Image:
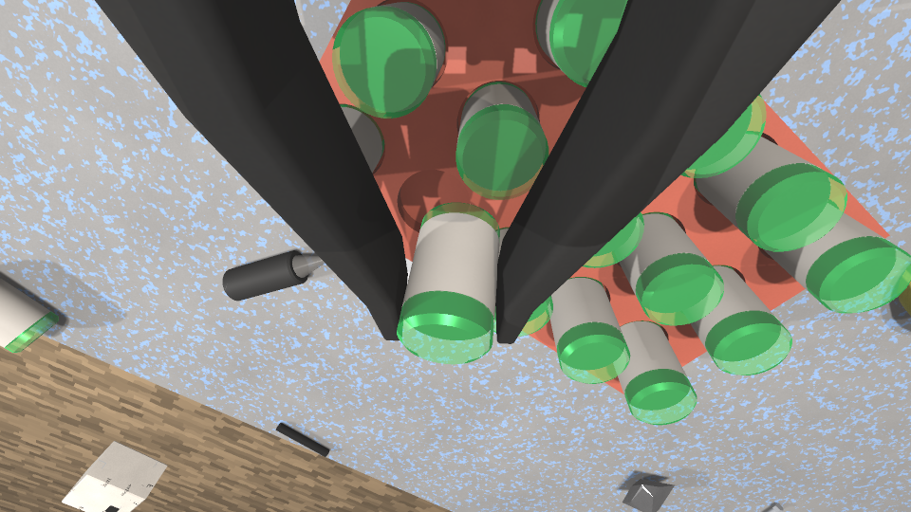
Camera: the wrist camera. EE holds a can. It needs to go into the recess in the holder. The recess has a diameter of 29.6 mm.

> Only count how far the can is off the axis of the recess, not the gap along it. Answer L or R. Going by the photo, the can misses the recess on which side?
R

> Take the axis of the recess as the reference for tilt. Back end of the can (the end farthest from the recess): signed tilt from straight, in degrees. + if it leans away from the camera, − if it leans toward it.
18°

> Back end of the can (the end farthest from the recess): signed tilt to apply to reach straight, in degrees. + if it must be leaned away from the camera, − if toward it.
-18°

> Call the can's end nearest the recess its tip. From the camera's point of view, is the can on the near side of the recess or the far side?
The near side.
